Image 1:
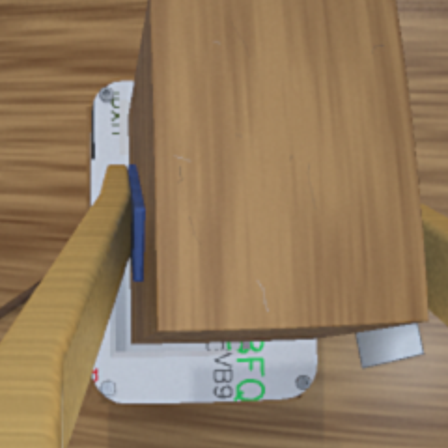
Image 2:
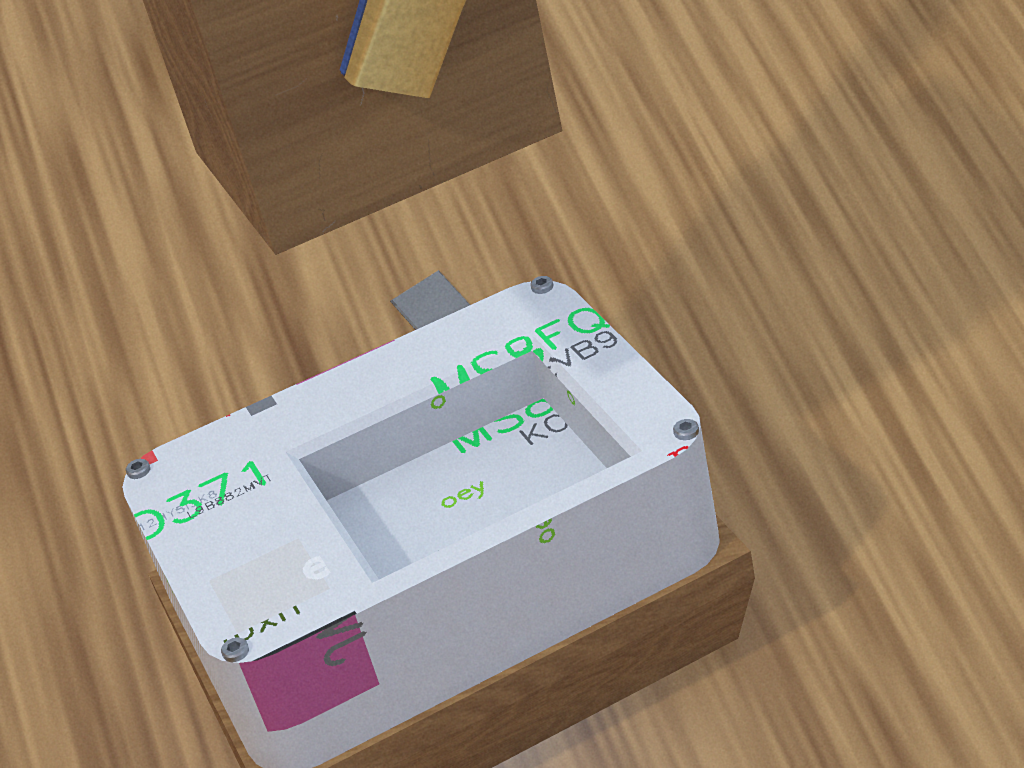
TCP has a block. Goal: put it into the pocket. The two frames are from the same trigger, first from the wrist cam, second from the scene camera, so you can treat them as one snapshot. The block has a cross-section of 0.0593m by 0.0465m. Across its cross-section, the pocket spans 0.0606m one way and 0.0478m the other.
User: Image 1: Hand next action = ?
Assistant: It's lined up and straight, so slide it straight in.
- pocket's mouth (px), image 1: [182, 265]
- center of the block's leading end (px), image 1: [220, 226]
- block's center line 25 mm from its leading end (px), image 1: [238, 207]
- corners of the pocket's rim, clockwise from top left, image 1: [114, 181], [245, 181], [251, 349], [115, 351]
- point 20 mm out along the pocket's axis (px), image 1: [190, 257]
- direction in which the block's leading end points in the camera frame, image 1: [0.00, 0.26, 0.97]
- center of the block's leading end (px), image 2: [374, 142]
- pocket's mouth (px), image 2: [458, 451]
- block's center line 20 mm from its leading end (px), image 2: [348, 52]
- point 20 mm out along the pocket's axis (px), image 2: [439, 382]
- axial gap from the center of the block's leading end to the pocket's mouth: 80.3 mm
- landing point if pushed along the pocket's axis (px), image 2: [460, 451]
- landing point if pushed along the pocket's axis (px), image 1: [182, 266]
